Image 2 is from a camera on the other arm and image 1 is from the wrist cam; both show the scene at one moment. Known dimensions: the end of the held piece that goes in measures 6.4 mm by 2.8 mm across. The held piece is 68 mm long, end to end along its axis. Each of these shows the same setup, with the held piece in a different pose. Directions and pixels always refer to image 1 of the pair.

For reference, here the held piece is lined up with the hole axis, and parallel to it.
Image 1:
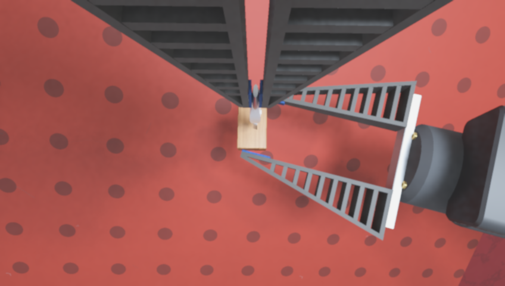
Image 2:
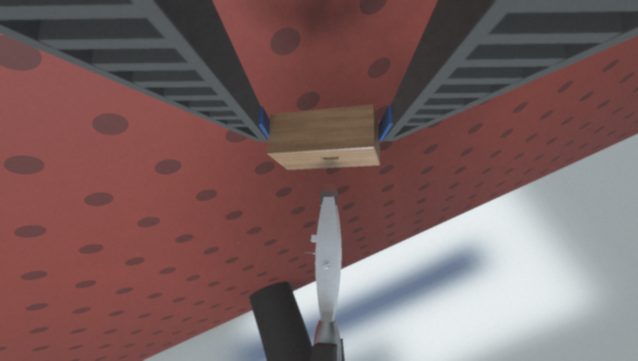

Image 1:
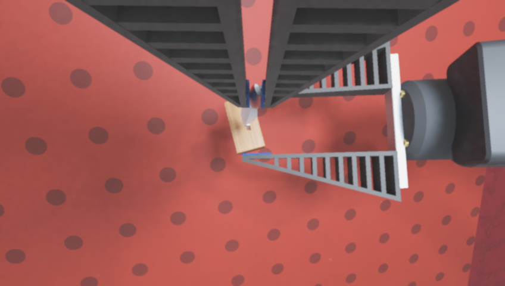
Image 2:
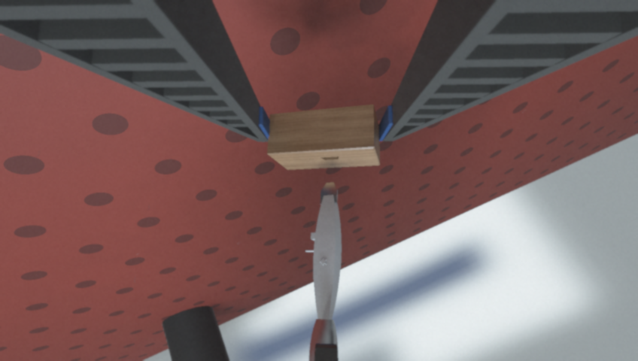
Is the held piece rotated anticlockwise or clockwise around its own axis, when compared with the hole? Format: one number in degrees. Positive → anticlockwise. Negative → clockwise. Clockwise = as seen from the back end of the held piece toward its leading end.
8
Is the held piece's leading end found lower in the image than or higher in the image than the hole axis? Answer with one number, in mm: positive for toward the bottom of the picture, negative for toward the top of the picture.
0.2
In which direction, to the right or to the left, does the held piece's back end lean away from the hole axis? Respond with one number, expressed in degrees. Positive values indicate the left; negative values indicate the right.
-7

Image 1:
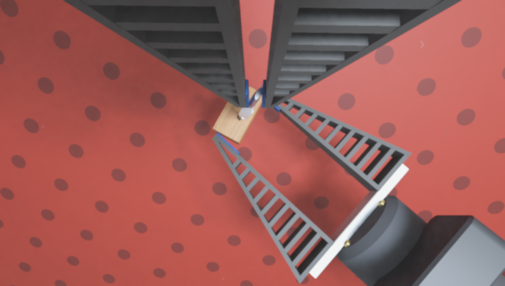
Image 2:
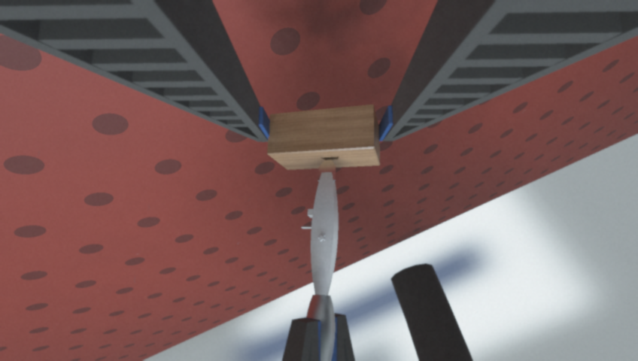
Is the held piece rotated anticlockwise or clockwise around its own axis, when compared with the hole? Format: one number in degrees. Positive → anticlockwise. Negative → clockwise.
1
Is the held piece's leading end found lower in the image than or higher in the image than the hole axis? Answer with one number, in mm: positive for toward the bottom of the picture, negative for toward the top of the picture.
0.4
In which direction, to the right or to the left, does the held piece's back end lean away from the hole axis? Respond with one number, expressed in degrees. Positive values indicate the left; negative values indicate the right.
-6

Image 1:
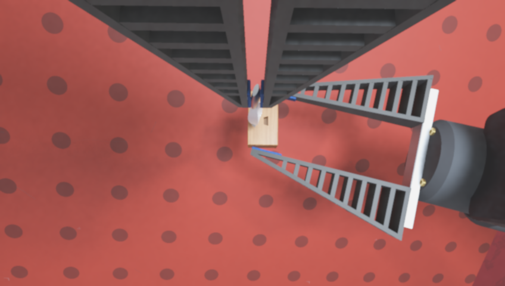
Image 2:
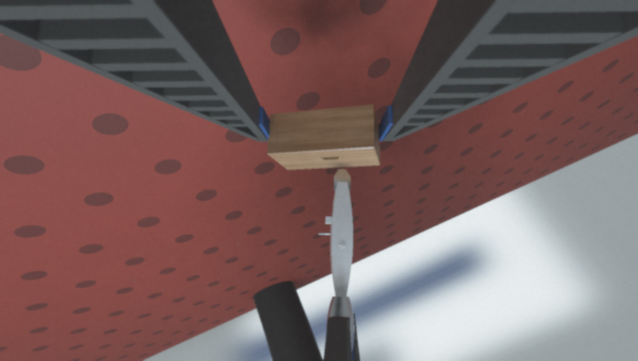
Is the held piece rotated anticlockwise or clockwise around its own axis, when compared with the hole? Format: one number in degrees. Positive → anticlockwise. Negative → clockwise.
-18
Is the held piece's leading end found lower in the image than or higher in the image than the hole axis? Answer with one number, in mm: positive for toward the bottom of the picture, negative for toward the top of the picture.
2.7
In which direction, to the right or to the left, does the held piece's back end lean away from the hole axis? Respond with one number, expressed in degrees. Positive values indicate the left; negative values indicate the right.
0

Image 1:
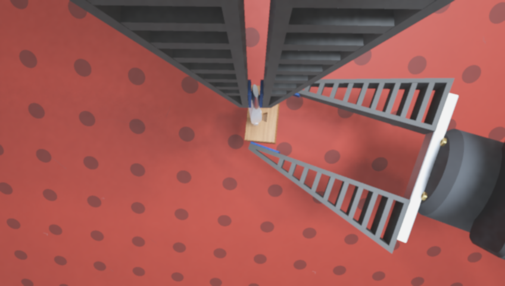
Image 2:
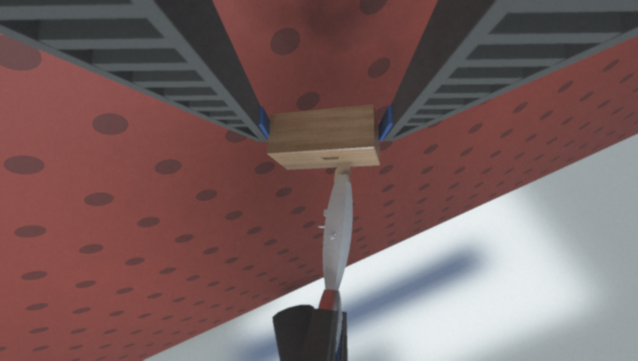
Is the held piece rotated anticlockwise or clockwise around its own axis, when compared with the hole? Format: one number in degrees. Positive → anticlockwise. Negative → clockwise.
17
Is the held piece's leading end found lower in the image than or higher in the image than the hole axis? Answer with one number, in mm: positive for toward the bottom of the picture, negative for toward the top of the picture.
3.6
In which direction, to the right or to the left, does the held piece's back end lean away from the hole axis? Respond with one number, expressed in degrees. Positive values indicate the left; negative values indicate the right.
-7
